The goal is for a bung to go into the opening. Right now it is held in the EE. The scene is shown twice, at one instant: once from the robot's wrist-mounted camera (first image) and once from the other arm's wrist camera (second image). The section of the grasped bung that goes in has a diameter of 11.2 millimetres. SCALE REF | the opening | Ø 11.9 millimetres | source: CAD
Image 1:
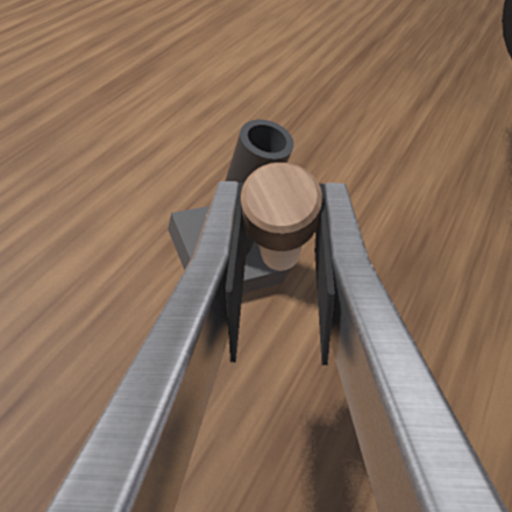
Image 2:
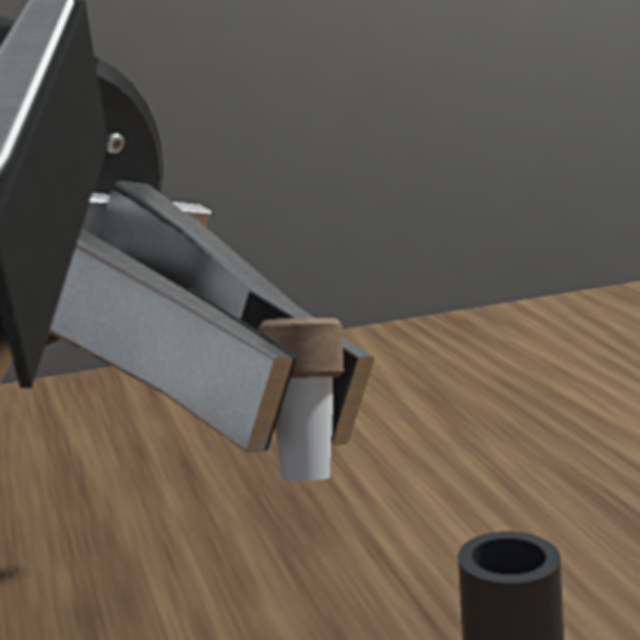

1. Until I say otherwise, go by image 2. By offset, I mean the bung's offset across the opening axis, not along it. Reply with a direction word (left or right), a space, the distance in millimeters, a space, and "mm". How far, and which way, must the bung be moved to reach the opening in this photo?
right 34.0 mm
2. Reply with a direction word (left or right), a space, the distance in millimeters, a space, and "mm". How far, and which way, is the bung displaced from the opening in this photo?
left 34.0 mm
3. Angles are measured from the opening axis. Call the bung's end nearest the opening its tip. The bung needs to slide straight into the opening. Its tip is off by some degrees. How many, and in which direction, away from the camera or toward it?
20 degrees, toward the camera.
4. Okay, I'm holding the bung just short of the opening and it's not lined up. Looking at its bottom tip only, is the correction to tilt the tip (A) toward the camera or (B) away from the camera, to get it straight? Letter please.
B
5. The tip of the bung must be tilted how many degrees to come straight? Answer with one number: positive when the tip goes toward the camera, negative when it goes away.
-20°
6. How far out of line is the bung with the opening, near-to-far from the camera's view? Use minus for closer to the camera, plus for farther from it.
+25.7 mm
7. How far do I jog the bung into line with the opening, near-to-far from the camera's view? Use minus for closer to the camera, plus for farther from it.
-25.7 mm
